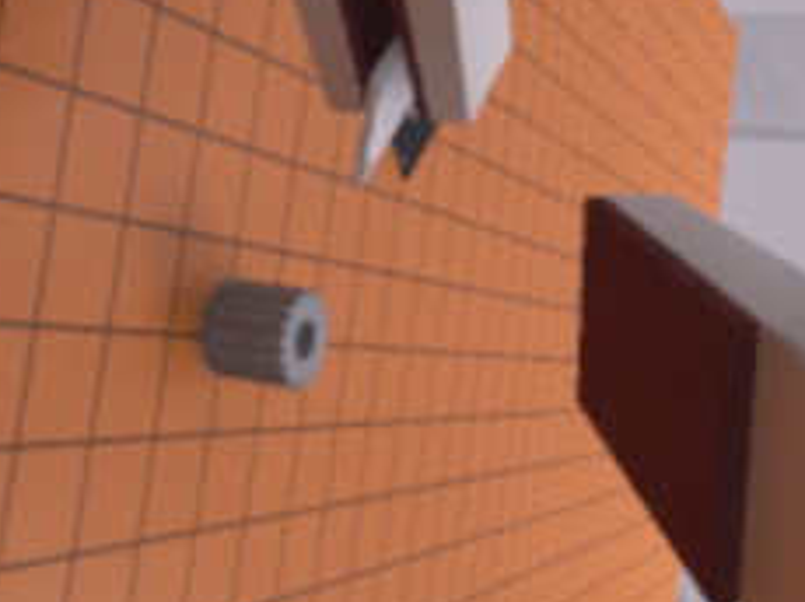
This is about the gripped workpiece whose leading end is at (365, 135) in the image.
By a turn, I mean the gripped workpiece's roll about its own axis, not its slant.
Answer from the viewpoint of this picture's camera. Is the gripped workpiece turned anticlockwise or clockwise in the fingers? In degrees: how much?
Clockwise, 20°

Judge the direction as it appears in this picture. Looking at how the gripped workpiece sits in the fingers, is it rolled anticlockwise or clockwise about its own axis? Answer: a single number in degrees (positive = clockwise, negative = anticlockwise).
20

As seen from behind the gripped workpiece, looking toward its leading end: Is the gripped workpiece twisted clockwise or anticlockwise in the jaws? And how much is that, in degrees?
Anticlockwise, 20°

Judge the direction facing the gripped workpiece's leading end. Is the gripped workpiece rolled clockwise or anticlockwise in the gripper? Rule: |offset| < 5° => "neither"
Clockwise

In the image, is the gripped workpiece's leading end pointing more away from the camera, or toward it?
Toward
